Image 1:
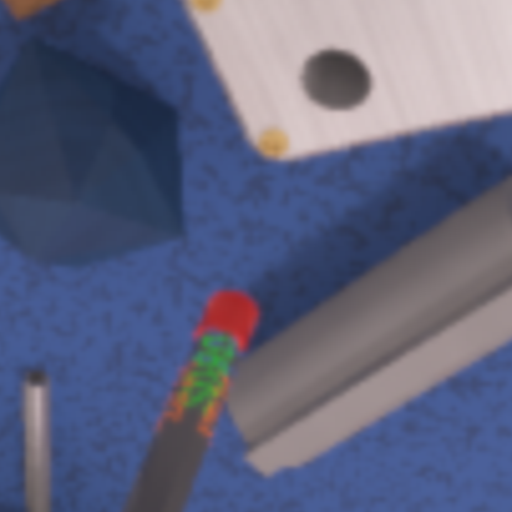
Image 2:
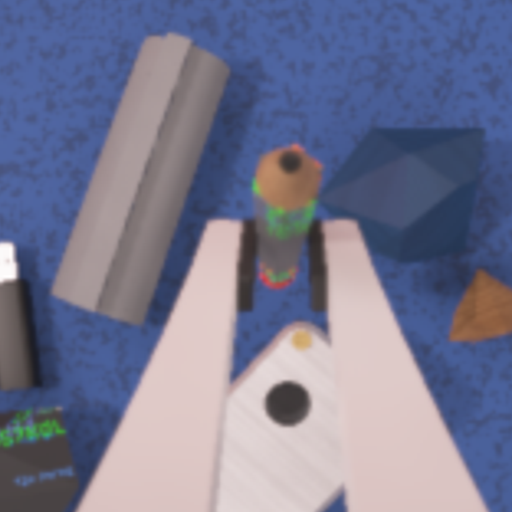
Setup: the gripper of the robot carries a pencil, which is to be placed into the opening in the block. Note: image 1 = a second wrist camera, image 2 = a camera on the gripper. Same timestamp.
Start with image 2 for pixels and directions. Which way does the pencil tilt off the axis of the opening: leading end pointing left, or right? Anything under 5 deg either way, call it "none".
none
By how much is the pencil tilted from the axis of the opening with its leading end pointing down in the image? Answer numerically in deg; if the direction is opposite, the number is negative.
+1
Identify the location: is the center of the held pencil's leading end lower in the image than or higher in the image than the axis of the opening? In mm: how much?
34 mm higher
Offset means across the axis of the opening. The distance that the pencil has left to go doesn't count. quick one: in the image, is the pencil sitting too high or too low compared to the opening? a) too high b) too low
a
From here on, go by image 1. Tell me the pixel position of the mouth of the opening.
x=336, y=80
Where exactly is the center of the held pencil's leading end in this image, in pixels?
x=234, y=306
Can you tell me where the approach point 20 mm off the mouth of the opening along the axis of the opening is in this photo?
x=317, y=134
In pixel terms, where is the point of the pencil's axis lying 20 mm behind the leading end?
x=204, y=380
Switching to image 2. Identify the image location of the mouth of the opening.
x=287, y=403
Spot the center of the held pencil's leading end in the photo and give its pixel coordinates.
x=277, y=270
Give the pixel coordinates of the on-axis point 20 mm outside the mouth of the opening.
x=288, y=409
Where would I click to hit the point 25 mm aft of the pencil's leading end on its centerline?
x=278, y=258
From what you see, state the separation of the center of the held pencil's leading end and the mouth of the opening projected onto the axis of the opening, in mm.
28
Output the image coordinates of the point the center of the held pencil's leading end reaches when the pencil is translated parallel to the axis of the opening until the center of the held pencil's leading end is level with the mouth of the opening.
x=278, y=279
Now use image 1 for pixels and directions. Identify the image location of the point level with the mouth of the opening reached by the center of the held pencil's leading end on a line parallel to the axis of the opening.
x=265, y=219
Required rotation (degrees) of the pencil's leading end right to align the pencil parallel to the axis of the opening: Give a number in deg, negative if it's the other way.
-1
